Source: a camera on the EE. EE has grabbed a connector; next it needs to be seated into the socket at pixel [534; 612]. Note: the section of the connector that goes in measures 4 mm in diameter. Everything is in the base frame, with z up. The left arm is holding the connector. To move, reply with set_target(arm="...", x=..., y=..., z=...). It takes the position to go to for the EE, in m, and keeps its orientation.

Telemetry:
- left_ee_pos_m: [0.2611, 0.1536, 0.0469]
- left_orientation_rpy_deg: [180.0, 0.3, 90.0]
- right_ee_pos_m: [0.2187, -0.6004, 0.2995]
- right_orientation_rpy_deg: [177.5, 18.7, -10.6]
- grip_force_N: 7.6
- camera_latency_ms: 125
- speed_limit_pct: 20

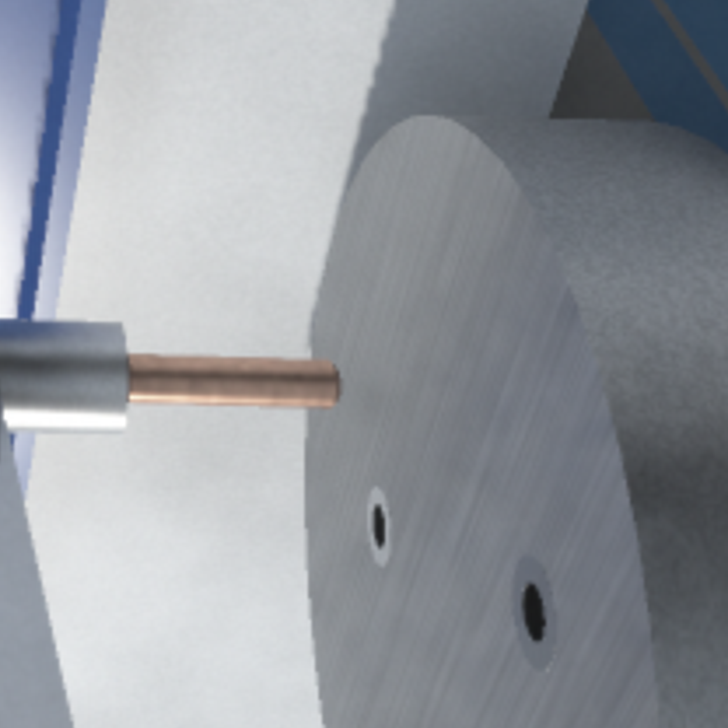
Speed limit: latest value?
20%

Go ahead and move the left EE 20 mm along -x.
set_target(arm="left", x=0.2411, y=0.1536, z=0.0469)
